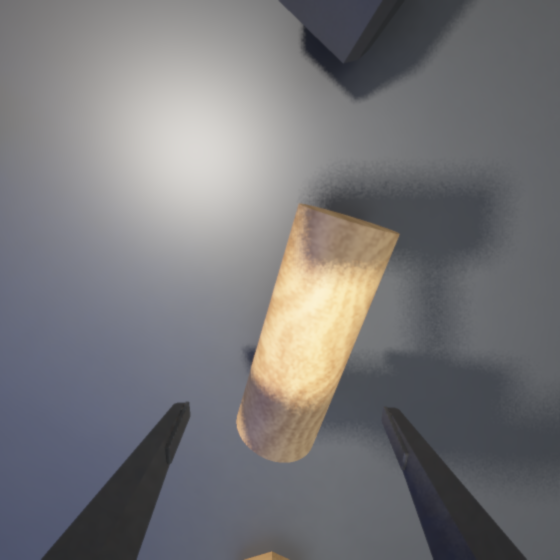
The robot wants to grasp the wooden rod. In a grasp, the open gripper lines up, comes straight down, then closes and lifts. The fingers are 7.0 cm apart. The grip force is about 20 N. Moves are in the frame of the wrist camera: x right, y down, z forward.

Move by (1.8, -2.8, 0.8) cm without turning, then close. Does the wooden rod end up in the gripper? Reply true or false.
false

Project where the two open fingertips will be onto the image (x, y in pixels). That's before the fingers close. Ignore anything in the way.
(243, 329) and (422, 332)

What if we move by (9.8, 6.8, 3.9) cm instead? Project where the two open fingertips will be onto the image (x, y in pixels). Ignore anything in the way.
(410, 508) and (550, 512)

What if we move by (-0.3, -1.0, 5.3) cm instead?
(214, 347) and (341, 349)

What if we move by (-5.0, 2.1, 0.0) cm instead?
(54, 465) and (245, 470)
